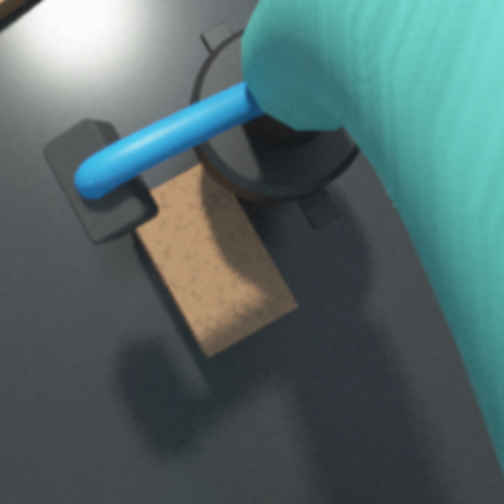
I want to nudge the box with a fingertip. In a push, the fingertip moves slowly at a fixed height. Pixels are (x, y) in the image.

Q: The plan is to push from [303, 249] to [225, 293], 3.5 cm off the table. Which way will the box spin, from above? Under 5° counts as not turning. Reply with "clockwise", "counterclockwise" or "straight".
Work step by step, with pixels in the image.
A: In the image, it goes mostly left.
The center of mass is at [207, 258].
The push's line passes below the center of mass.
Pushing left, below the center of mass, turns it clockwise.
Answer: clockwise
